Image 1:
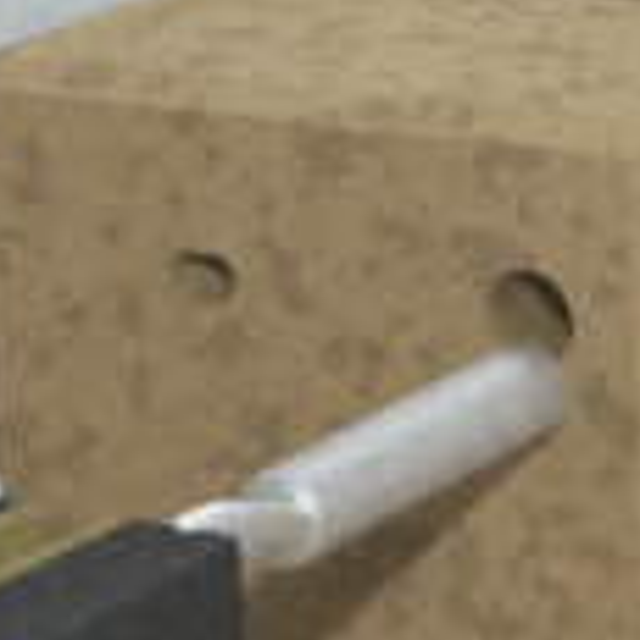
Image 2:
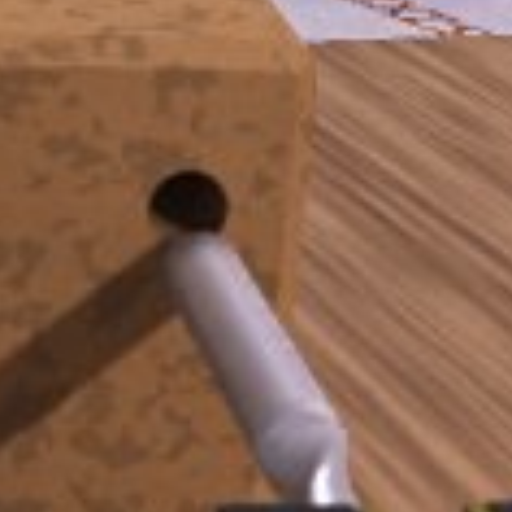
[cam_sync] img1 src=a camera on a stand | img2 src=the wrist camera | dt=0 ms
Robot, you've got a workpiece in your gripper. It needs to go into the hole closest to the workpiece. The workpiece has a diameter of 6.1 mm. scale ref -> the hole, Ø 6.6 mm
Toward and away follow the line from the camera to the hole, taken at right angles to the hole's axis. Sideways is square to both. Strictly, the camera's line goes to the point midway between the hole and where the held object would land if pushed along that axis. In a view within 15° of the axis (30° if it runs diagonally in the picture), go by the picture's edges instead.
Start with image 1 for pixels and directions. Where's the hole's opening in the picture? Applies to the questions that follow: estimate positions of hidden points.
(529, 318)
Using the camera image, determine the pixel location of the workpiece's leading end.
(531, 387)
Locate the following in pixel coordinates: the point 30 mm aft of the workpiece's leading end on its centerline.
(289, 515)
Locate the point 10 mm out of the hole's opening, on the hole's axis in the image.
(445, 358)
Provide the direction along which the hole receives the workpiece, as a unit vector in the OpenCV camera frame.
[0.56, -0.31, 0.77]
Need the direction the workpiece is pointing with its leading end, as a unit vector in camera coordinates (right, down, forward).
[0.52, -0.31, 0.80]
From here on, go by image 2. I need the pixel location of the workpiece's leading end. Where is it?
(197, 265)
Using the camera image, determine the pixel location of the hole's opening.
(188, 209)
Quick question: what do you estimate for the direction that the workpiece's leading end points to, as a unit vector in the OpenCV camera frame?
[-0.05, -0.24, 0.97]
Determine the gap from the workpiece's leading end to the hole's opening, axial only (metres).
0.002 m
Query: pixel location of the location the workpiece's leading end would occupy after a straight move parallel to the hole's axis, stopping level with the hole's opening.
(194, 258)
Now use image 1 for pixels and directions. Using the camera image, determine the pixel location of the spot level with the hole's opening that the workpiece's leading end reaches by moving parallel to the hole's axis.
(544, 380)
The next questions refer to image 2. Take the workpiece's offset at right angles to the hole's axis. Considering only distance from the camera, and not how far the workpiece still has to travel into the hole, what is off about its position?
It is too far from the camera
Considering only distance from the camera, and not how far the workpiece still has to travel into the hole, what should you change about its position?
Move it closer to the camera
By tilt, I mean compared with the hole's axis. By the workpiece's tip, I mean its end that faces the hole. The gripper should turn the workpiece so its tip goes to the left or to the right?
So the tip goes to the right.
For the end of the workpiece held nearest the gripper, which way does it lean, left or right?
right
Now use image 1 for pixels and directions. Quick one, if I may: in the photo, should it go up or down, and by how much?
Up, 4 mm
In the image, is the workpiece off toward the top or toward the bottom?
Bottom
